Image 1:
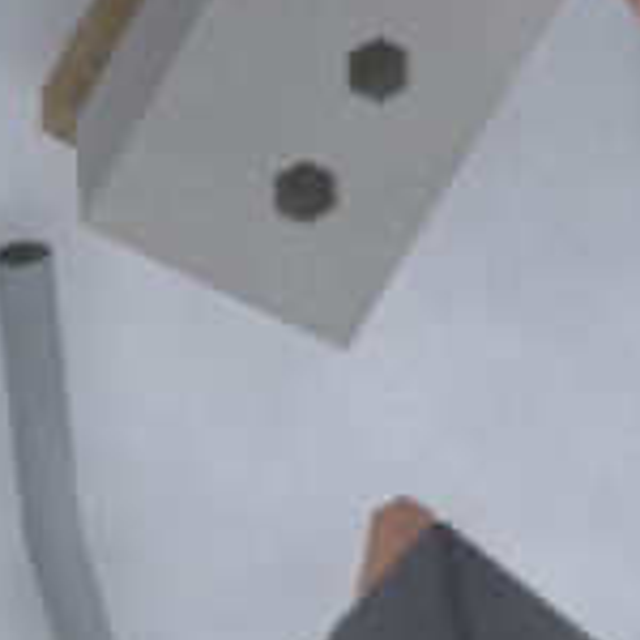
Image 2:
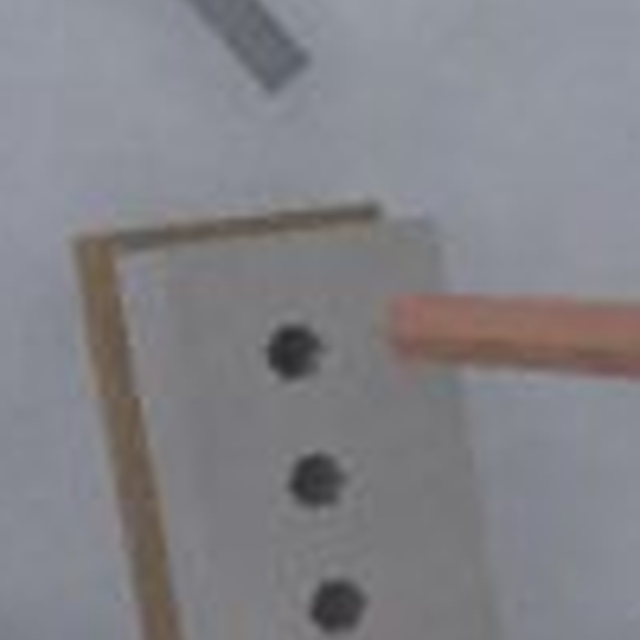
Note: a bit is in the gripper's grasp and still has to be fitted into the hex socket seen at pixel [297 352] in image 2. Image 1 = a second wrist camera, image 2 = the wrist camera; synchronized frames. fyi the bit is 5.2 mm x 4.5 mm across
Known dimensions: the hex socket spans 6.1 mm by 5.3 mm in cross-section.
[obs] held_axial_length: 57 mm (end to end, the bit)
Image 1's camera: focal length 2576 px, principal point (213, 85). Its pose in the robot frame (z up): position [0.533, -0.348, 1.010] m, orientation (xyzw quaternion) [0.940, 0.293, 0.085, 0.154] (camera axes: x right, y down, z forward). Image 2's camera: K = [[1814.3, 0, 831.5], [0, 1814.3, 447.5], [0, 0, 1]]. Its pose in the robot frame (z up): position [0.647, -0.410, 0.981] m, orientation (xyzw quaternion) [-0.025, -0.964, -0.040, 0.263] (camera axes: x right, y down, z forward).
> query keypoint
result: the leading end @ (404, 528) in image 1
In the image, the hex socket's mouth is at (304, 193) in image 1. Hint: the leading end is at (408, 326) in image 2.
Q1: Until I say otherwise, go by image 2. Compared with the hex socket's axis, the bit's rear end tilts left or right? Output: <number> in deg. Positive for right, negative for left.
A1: 15
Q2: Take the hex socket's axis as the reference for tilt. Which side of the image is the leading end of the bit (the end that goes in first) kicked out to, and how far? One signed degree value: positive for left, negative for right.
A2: 15°
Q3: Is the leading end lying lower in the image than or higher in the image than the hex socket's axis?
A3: Higher
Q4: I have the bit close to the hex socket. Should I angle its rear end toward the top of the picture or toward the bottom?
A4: Top
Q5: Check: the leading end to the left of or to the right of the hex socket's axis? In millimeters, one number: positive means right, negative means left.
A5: -4.6
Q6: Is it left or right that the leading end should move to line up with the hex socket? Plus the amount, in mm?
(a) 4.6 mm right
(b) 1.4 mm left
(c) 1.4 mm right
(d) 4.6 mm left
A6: a
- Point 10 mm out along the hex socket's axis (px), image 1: (317, 237)
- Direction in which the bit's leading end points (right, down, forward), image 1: [0.12, -0.16, 0.98]
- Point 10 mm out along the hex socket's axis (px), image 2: (324, 354)
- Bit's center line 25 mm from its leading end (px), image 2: (624, 339)
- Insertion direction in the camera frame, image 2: [-0.51, -0.06, 0.86]
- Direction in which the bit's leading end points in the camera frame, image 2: [-0.71, -0.08, 0.70]
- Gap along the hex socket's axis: 50.2 mm
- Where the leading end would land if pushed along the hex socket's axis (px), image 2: (248, 323)
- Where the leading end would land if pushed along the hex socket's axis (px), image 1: (325, 245)
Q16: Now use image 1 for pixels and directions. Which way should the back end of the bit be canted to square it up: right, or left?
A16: It should be canted right.
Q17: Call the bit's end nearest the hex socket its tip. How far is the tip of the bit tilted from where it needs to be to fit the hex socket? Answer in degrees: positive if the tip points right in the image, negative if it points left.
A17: +8°
